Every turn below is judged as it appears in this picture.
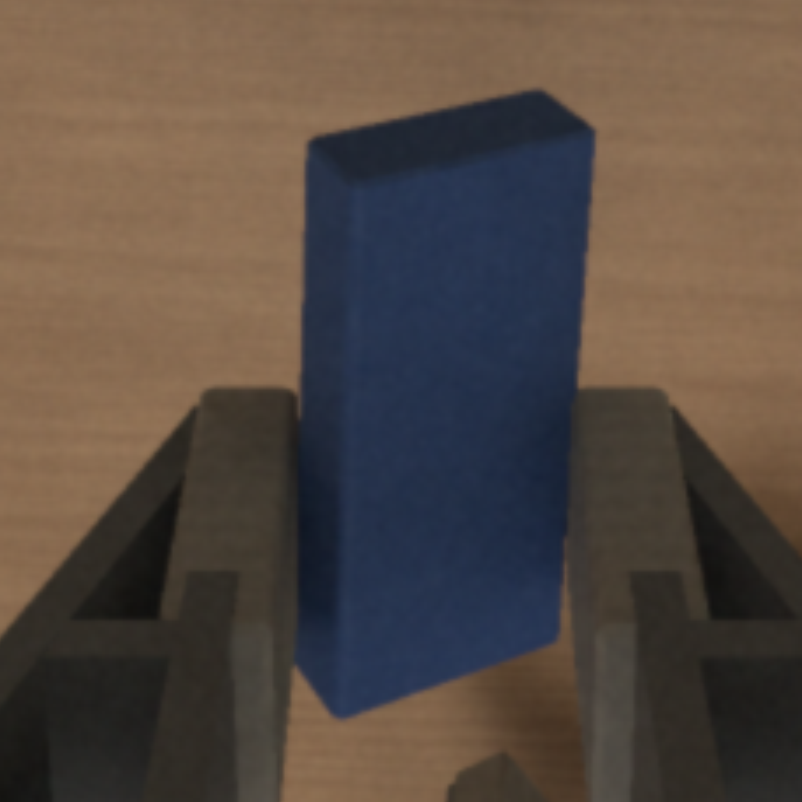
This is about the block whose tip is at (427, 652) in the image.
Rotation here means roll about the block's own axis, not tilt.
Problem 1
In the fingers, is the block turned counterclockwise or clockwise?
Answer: Counterclockwise
